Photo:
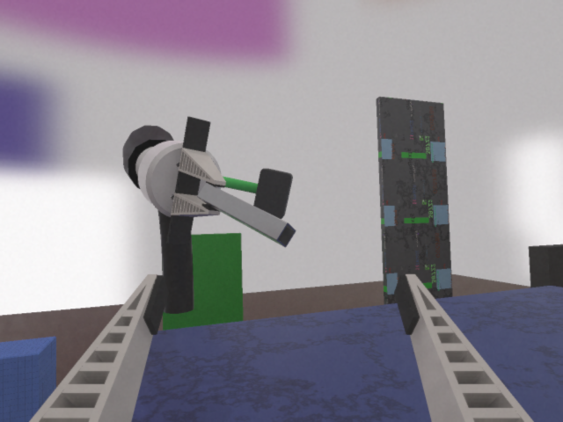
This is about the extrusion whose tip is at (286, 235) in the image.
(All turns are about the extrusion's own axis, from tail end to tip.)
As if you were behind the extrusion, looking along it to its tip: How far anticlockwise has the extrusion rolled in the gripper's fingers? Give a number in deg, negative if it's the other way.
+27

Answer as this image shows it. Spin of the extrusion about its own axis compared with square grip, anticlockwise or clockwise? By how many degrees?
Clockwise, 27°
